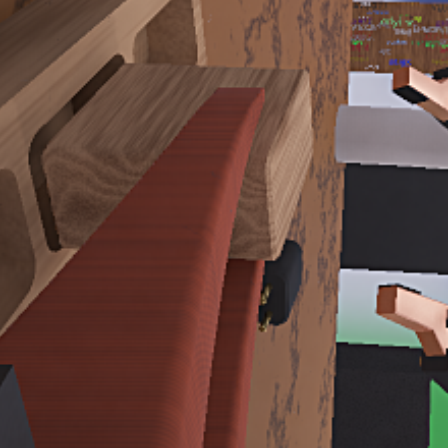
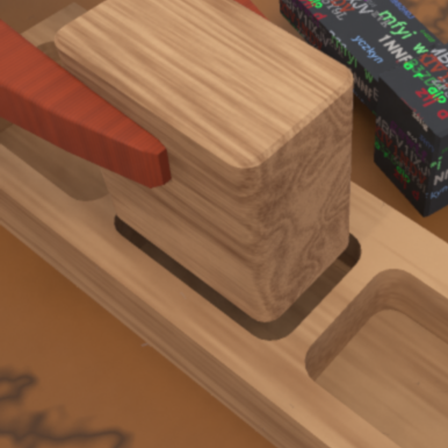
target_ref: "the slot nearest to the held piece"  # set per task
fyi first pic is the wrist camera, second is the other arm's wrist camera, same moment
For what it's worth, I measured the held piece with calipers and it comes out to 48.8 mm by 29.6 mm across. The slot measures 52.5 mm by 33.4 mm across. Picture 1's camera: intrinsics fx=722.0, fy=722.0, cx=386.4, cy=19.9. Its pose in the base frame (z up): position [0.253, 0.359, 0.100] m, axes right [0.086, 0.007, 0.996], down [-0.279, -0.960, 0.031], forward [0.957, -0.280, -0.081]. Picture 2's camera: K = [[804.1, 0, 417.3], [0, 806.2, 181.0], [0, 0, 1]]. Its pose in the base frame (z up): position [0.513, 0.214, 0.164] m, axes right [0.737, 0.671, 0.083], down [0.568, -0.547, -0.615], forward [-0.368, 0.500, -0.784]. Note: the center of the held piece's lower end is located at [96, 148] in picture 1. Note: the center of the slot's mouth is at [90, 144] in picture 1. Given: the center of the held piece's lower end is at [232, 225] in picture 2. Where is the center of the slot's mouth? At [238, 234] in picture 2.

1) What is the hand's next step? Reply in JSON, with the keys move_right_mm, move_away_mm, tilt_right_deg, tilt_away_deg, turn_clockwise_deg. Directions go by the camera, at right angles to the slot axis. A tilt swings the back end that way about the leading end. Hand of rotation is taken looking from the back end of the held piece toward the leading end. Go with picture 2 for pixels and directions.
{"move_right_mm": 0.9, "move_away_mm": -1.1, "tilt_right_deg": 0, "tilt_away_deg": 0, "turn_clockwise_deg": 0}
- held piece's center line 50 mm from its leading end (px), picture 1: [282, 156]
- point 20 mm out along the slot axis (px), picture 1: [163, 148]
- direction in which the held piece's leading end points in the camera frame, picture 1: [-1.00, -0.03, 0.08]
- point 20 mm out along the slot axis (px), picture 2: [229, 181]
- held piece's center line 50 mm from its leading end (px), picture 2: [205, 67]
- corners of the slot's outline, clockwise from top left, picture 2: [102, 221], [207, 137], [372, 247], [274, 351]
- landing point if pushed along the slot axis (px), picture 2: [233, 231]
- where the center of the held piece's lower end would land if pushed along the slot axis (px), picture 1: [88, 147]
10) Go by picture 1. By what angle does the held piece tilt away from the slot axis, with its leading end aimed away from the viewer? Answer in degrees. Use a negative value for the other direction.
0.0
